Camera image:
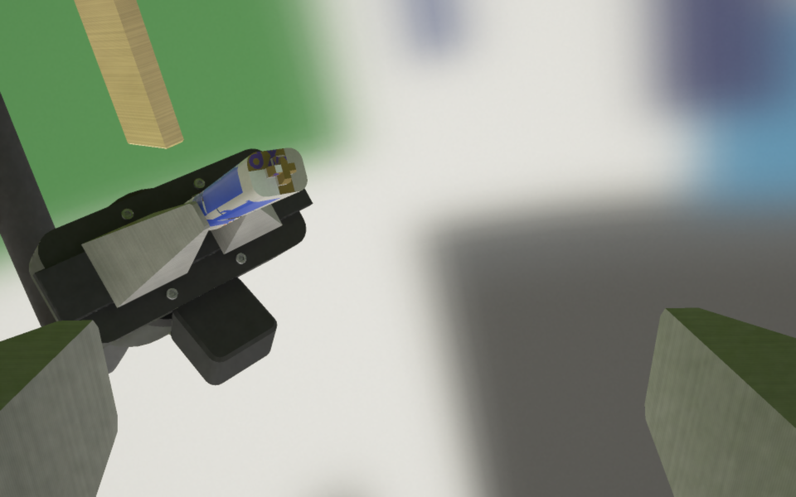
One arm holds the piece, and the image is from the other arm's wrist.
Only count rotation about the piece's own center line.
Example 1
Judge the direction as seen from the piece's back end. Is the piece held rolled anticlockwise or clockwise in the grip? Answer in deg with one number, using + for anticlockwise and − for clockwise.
+13
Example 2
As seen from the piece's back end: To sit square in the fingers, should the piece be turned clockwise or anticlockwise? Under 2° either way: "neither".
Clockwise
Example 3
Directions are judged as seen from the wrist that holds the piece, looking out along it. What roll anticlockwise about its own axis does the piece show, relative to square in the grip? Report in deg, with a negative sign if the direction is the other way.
+13
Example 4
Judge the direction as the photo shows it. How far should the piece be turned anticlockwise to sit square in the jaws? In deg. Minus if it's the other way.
+13
